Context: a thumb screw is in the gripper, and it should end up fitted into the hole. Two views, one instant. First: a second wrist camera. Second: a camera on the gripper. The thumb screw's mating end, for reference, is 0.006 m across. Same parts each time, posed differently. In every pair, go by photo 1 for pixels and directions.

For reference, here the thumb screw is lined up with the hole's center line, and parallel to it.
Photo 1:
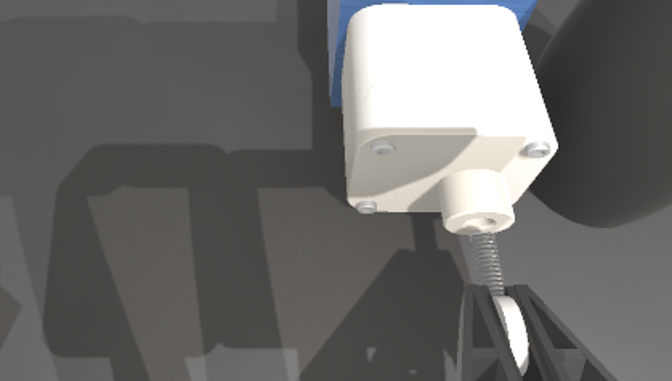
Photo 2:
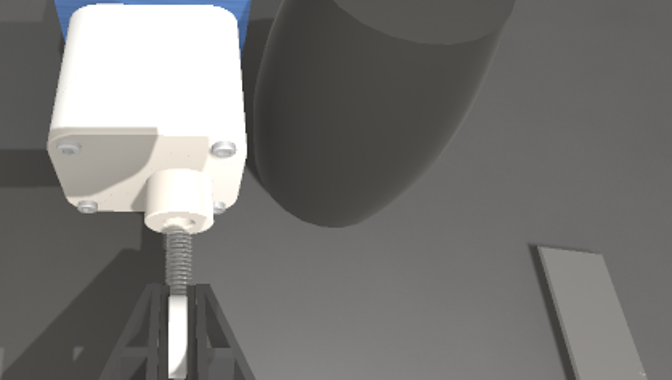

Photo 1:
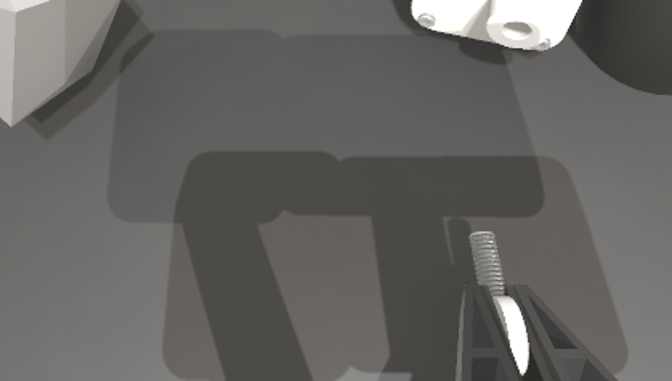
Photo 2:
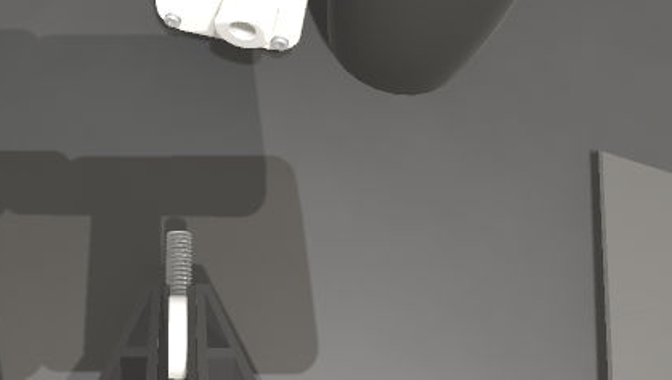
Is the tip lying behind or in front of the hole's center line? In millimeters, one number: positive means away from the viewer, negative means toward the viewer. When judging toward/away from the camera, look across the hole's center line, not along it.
11.7
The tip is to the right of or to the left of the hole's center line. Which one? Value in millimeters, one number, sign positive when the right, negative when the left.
-4.1
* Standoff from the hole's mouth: 52.8 mm
